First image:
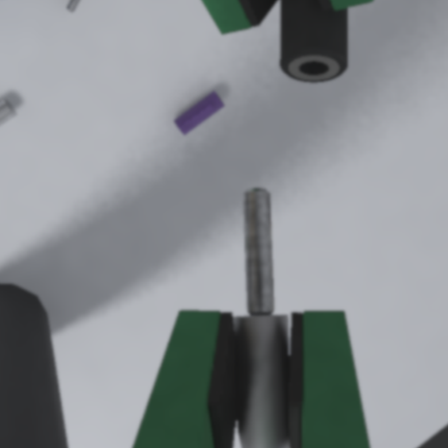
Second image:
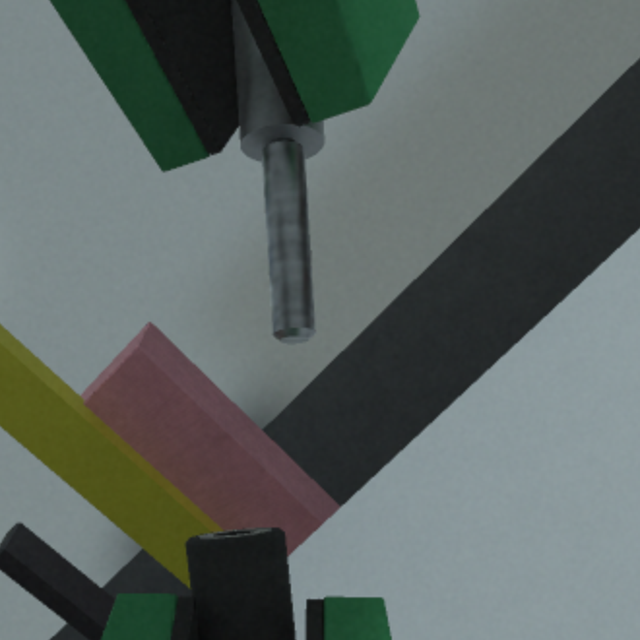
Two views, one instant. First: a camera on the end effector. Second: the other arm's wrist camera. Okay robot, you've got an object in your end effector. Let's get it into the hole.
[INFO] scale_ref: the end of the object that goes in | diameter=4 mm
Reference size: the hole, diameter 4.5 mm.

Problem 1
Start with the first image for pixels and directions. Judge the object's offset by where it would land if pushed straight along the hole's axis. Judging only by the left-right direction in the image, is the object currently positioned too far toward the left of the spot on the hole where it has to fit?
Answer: Yes
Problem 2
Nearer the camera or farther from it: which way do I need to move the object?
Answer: Nearer the camera.
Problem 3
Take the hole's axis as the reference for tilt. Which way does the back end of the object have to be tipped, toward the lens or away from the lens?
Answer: Toward the lens
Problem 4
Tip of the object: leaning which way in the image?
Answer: Left
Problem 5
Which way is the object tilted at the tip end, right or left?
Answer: Left
